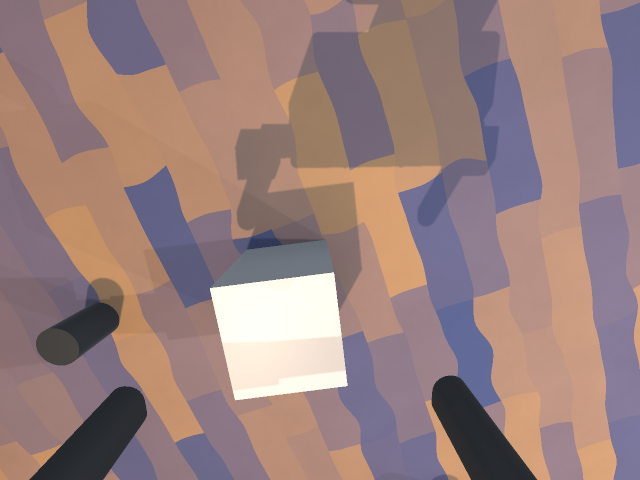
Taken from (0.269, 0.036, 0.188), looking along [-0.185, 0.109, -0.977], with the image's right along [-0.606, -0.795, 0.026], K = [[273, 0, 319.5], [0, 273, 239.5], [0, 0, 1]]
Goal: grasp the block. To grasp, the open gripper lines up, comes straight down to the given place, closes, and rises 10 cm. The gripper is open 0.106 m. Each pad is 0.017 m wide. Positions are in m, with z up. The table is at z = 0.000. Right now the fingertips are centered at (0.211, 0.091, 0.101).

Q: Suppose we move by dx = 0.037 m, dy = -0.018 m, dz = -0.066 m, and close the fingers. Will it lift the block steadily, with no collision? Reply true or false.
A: false

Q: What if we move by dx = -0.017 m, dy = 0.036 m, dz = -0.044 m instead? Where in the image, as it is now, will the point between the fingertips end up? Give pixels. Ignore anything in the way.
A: (265, 391)
